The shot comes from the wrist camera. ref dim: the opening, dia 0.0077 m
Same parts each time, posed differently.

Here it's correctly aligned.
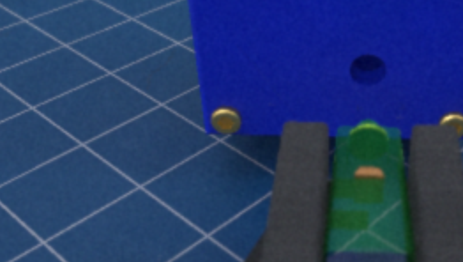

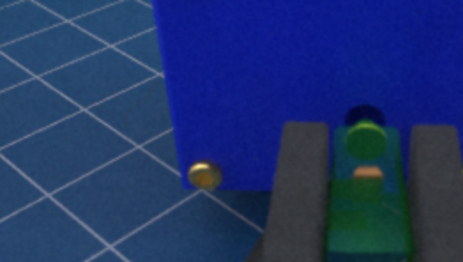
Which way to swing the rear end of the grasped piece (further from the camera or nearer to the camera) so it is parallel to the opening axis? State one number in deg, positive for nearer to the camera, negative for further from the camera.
0

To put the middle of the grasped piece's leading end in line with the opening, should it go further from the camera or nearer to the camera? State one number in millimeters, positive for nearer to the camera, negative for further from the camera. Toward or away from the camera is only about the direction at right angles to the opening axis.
1.3

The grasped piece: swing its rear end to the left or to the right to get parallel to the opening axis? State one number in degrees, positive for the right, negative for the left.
-1

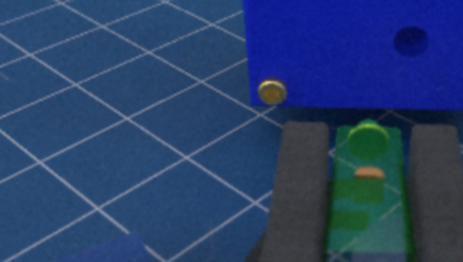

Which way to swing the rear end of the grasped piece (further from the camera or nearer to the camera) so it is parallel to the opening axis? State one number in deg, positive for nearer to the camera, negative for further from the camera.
0

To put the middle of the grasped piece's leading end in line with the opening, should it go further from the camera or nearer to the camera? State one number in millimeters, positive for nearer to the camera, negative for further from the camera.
1.7

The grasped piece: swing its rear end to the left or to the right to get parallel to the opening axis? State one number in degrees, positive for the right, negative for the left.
0

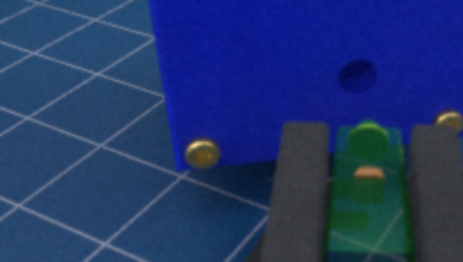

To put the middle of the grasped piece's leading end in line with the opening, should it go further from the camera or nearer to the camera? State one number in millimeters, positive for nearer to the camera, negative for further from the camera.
5.2

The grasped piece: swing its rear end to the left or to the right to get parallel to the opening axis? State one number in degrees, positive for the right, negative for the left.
13

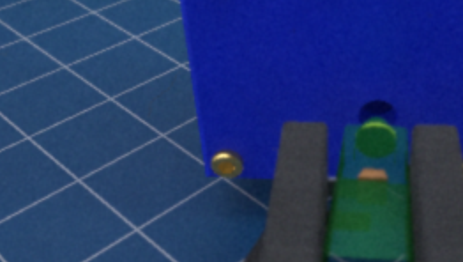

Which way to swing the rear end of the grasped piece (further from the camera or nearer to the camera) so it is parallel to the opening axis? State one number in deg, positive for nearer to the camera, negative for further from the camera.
1

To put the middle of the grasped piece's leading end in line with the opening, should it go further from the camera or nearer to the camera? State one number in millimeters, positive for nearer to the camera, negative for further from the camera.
-3.2

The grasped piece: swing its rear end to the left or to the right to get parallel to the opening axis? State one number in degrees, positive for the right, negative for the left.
1

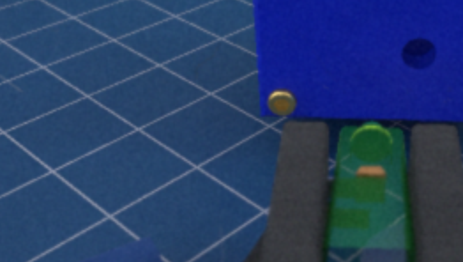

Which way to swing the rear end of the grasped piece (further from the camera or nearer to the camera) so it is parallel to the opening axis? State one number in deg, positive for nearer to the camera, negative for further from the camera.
0

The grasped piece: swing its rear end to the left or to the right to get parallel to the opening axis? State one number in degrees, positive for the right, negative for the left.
1

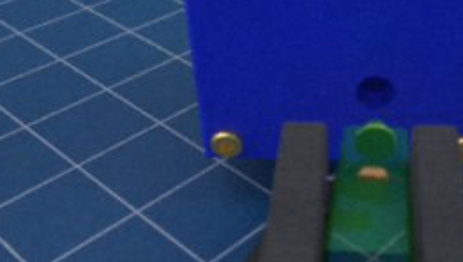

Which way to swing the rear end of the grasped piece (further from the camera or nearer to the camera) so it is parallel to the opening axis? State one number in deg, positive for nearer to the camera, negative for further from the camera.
0

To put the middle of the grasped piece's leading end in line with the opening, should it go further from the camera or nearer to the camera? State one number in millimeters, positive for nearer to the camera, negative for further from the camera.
0.0

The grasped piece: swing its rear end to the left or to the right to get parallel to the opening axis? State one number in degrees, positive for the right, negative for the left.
3

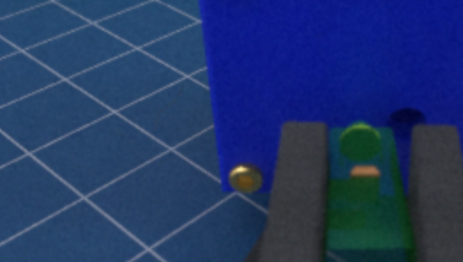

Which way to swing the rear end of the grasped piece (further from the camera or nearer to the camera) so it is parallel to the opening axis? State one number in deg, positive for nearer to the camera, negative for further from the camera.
-1

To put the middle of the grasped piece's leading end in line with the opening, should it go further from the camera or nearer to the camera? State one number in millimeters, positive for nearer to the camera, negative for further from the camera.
0.4

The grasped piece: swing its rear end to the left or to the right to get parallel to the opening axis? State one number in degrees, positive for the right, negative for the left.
-3
